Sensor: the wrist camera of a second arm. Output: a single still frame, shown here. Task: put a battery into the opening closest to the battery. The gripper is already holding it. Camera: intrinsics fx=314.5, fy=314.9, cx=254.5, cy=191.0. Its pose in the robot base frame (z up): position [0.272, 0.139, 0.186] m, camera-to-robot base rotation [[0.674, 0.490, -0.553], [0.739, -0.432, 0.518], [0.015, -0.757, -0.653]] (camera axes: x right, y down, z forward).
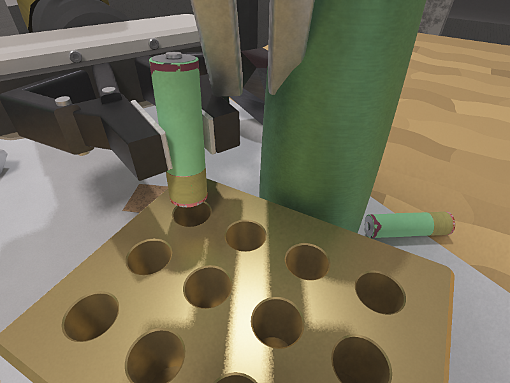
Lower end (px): [188, 196]
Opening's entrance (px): [192, 212]
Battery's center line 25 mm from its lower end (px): [182, 136]
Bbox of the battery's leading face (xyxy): [169, 187, 207, 208]
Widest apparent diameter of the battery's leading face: 38 px
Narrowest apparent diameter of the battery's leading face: 21 px
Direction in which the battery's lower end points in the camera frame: [-0.03, 0.83, 0.55]
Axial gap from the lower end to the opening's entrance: 9.1 mm
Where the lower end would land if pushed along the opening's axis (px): [191, 213]
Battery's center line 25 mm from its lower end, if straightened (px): [179, 140]

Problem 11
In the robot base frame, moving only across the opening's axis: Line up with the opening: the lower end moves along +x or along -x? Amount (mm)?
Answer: 0.6 mm -x

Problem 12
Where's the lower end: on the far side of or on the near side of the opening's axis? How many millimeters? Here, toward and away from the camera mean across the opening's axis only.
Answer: 0.8 mm to the near side

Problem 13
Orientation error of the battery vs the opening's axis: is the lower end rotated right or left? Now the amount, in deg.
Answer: 3° left

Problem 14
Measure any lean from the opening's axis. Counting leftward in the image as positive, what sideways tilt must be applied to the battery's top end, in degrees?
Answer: 3°

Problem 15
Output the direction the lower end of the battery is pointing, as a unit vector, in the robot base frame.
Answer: [0.09, -0.09, -0.99]

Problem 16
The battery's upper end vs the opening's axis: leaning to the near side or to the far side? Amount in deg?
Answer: 7° to the far side
